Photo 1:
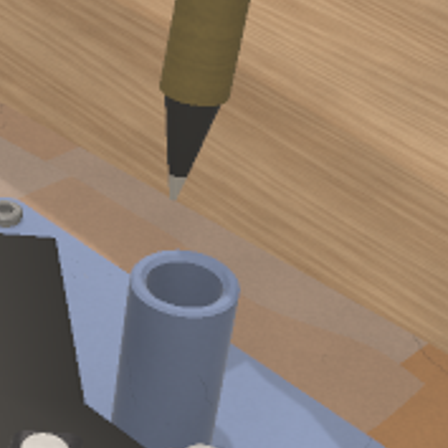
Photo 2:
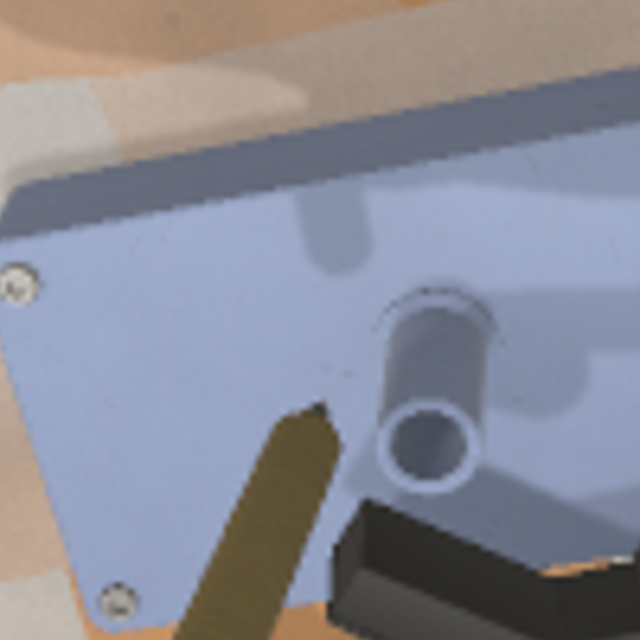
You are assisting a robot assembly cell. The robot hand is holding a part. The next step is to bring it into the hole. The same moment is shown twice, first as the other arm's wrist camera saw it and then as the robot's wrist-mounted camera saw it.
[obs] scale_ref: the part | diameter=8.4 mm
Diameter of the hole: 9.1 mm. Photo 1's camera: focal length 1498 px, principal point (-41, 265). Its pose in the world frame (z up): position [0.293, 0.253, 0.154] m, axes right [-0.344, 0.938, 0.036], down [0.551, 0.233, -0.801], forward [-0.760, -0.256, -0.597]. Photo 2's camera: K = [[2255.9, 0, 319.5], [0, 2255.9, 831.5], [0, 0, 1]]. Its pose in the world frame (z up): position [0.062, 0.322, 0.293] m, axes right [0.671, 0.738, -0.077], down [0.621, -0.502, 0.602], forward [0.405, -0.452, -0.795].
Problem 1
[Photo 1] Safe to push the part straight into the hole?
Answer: Not yet. Tilt the part's tail end 3° to the left and 7° toward the viewer, pivoting on its leading end. Move the part 2.9 mm to the right and 13.8 mm toward the viewer. Then guide it straight in.
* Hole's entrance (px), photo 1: (185, 280)
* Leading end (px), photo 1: (172, 199)
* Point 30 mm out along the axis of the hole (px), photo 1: (221, 52)
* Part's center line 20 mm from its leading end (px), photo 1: (203, 48)
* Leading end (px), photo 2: (323, 403)
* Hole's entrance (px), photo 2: (428, 448)
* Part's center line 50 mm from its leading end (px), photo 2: (249, 574)
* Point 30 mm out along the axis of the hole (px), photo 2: (417, 577)
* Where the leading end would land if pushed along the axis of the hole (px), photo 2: (324, 395)
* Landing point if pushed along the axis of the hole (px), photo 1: (171, 211)
